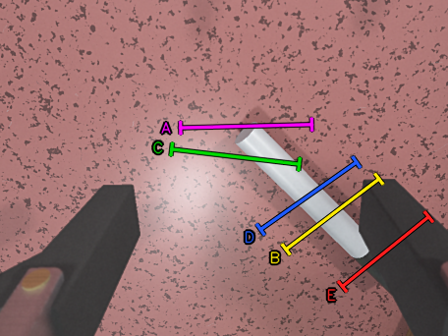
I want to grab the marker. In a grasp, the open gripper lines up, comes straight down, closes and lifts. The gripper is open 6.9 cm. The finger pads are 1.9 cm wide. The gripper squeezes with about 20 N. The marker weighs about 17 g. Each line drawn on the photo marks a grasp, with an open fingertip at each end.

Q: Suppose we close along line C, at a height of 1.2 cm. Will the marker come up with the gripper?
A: No.
